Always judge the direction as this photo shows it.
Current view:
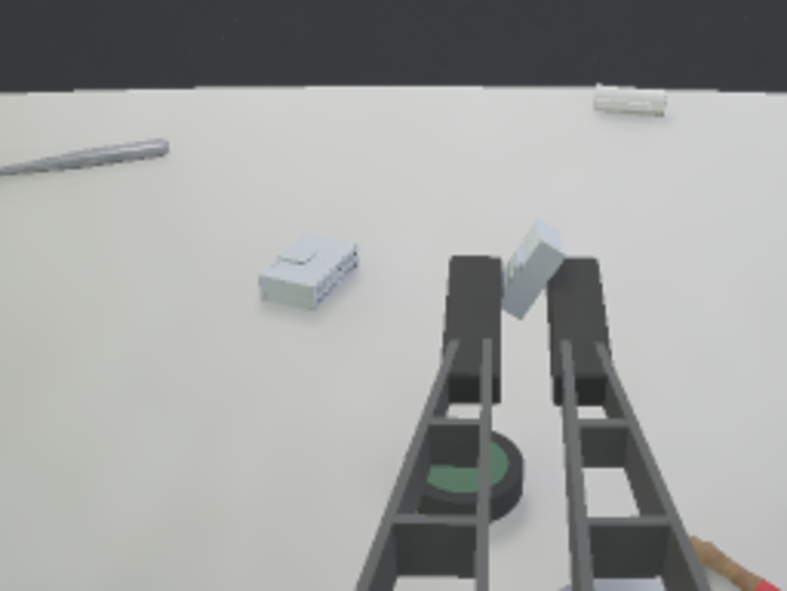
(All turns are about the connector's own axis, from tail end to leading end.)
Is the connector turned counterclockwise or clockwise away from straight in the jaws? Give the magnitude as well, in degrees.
clockwise, 31°

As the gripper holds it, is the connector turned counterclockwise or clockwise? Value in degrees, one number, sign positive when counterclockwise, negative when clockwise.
-31
